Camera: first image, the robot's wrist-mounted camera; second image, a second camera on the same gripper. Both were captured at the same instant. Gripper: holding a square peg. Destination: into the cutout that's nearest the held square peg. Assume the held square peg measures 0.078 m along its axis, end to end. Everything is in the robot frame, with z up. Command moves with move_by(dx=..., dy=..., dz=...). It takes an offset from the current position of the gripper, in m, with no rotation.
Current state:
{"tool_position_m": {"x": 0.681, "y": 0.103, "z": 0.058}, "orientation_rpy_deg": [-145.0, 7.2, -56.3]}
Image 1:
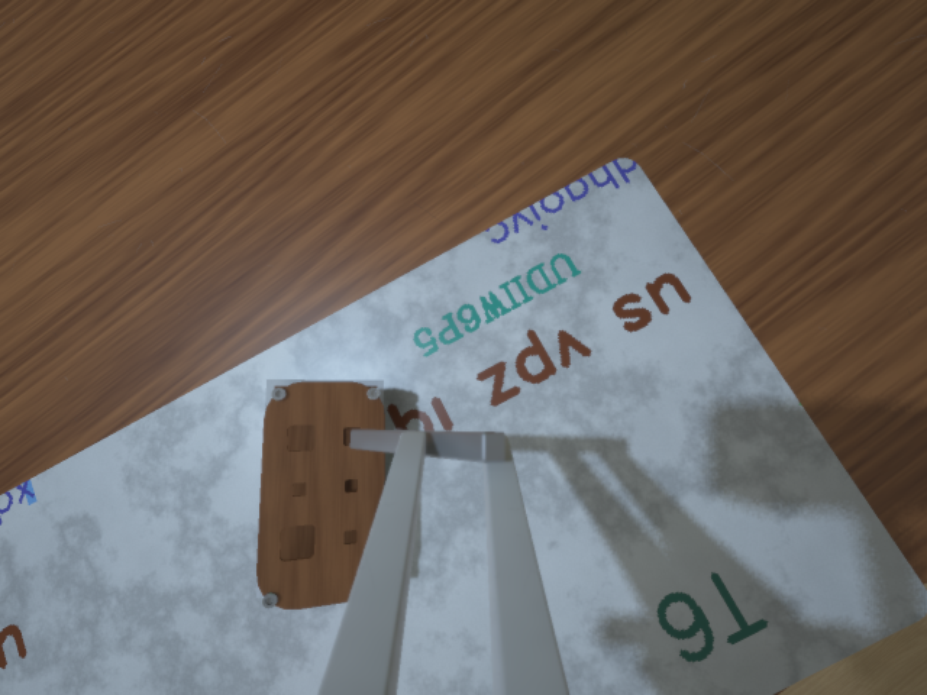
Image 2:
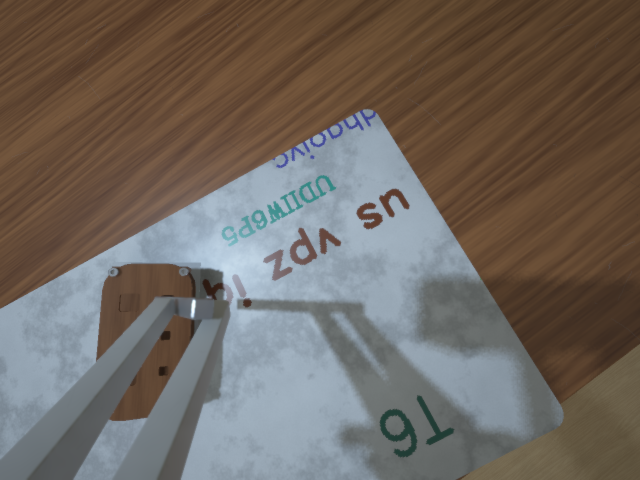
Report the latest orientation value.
[-145.0, 7.2, -56.3]

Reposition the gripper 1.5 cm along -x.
move_by(dx=-0.015, dy=0.000, dz=0.000)
